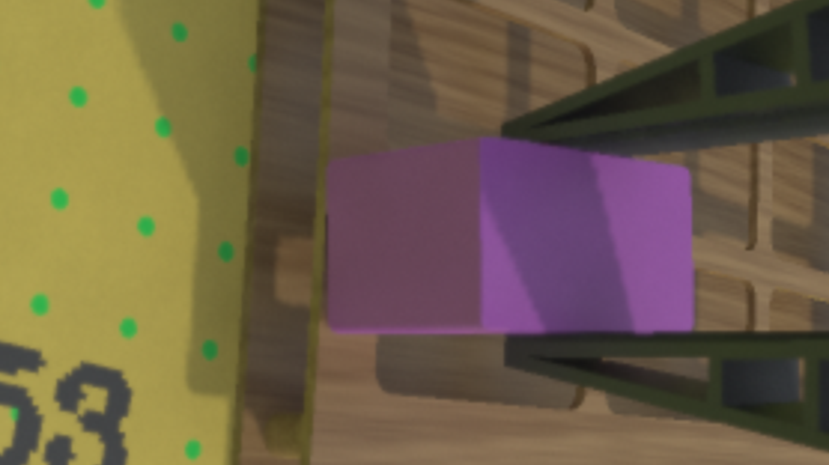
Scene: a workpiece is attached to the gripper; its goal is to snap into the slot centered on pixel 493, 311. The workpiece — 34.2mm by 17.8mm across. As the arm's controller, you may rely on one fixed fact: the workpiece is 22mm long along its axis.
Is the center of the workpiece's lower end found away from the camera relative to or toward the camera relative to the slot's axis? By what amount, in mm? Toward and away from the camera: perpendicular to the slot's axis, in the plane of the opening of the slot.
toward, 9 mm
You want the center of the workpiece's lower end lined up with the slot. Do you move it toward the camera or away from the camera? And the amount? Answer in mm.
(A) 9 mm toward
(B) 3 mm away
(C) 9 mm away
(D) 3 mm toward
C
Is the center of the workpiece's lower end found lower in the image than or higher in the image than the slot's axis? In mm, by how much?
higher, 7 mm
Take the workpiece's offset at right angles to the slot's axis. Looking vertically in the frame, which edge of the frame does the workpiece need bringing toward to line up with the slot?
The bottom edge
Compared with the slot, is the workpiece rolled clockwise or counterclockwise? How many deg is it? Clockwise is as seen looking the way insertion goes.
counterclockwise, 5°
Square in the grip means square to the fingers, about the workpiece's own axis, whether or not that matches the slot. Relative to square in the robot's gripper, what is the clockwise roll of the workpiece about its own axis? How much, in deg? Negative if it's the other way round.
0
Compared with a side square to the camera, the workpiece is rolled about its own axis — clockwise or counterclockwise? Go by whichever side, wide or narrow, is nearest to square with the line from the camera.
clockwise
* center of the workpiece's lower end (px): x=443, y=252
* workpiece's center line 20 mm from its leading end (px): x=584, y=242
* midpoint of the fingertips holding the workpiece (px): x=535, y=246
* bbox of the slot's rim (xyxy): [373, 196, 592, 411]
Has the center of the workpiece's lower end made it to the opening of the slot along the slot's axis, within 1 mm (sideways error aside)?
yes
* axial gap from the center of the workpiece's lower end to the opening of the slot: 1 mm
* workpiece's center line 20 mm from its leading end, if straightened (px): x=588, y=243
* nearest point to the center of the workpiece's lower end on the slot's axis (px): x=497, y=311
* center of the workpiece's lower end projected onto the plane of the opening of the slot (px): x=439, y=252
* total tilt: 2°
